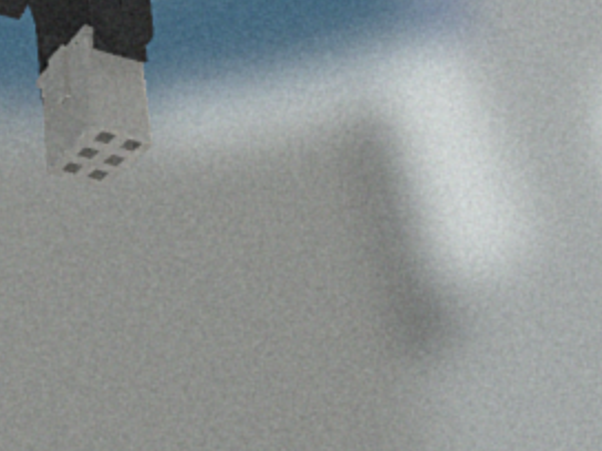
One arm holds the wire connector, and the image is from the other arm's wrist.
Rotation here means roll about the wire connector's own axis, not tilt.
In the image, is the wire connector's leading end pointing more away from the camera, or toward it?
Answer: toward
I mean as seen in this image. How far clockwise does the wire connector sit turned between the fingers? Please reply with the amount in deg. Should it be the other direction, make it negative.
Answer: 5
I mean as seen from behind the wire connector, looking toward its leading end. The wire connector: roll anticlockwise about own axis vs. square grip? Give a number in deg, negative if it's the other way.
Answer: 5
